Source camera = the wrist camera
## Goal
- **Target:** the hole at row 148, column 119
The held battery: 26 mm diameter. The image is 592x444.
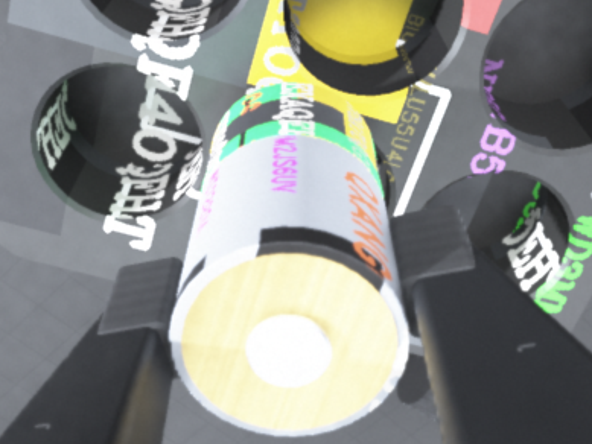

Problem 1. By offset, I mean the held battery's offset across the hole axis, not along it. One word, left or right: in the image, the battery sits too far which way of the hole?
right
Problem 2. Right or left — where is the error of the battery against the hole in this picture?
Right
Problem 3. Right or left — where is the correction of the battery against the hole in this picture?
Left
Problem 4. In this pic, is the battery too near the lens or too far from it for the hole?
Too near
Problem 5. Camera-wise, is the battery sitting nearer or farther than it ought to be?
nearer
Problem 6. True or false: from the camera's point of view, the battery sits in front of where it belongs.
True
